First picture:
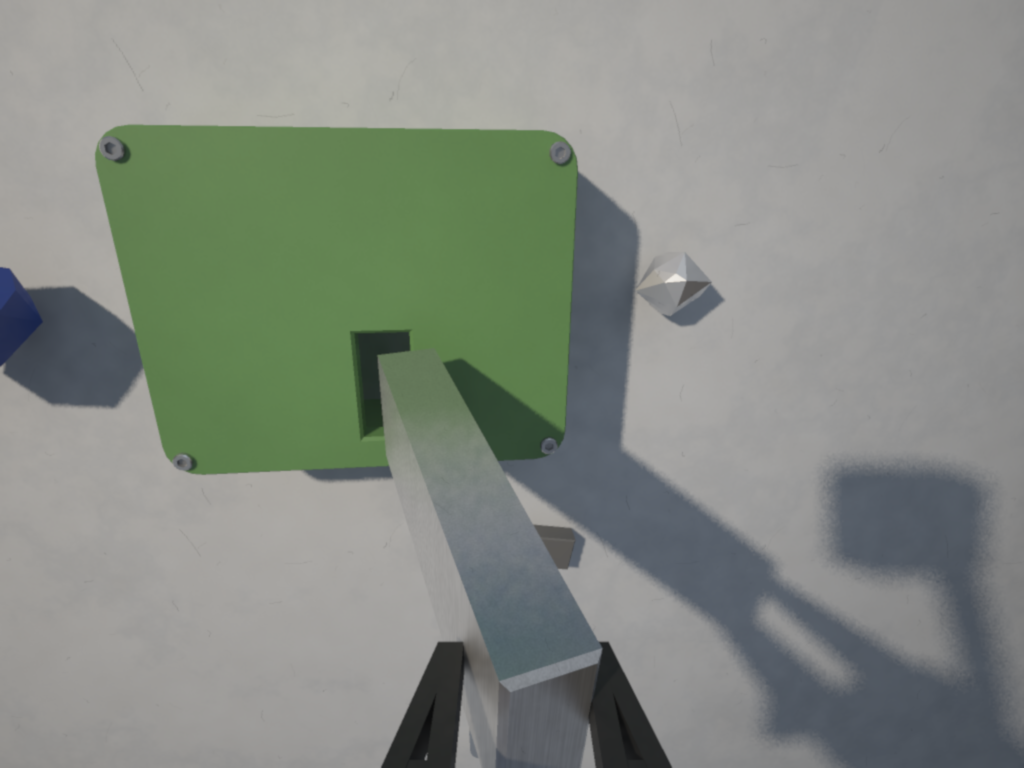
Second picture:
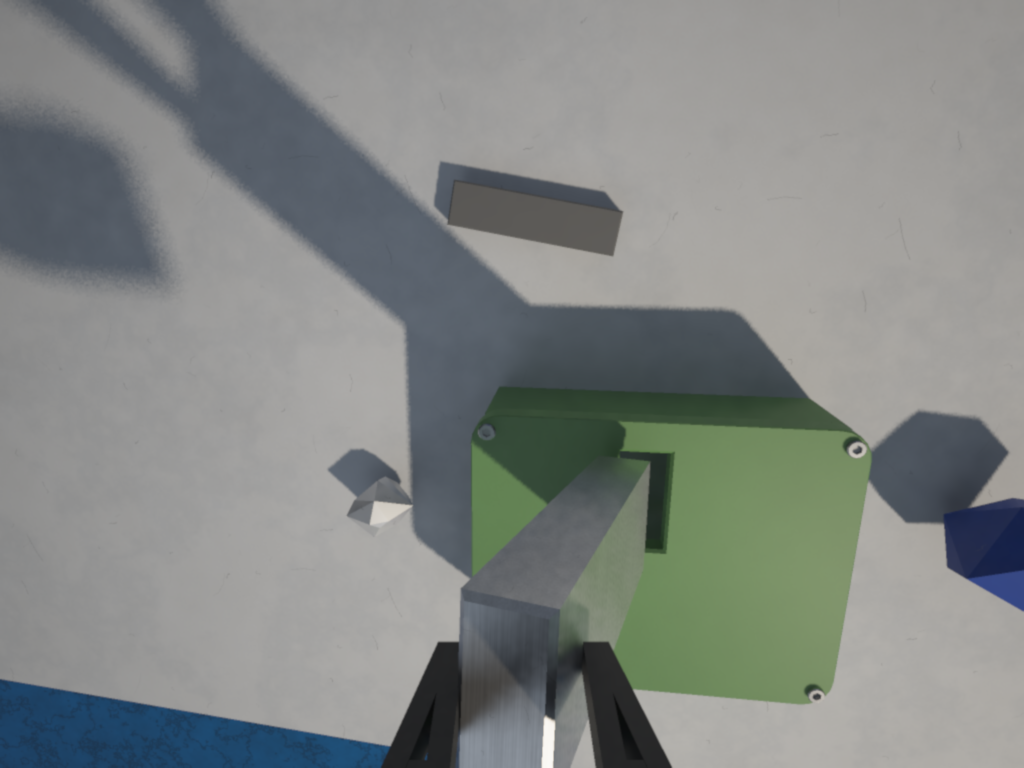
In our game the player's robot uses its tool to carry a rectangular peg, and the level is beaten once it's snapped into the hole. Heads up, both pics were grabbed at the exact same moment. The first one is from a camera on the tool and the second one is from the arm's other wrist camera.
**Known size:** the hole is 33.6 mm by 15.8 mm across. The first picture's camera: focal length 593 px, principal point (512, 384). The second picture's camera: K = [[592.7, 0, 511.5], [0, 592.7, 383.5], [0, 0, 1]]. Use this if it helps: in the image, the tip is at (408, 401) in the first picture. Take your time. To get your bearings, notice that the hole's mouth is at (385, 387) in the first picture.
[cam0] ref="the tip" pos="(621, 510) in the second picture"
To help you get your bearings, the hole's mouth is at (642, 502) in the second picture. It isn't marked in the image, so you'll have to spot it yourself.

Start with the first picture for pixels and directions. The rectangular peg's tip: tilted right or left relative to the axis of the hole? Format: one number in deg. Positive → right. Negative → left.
-16
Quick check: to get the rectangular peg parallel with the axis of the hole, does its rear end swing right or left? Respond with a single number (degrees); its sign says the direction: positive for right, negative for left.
-16
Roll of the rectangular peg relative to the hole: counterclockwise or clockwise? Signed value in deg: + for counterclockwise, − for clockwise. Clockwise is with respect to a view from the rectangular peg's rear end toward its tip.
0
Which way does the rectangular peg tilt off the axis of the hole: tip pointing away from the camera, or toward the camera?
Toward
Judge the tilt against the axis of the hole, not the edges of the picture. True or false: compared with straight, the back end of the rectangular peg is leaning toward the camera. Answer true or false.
false
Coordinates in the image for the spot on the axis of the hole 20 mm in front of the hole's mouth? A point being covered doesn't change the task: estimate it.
(379, 415)
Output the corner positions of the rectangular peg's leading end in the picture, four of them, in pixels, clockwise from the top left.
(381, 356), (429, 350), (432, 441), (389, 449)
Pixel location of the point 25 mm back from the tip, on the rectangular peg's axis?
(428, 451)
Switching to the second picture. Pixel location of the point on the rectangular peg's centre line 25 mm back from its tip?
(605, 538)
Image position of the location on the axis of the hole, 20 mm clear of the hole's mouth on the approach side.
(649, 532)
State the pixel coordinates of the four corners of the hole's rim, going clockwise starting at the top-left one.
(620, 451), (671, 454), (663, 551), (614, 547)
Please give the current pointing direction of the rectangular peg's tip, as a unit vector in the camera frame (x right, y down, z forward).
[0.35, -0.09, 0.93]
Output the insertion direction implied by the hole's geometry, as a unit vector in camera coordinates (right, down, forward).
[0.11, -0.25, 0.96]
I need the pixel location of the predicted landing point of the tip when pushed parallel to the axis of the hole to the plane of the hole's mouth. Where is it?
(619, 498)
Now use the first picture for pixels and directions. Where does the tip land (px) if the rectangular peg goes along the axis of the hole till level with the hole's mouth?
(410, 389)
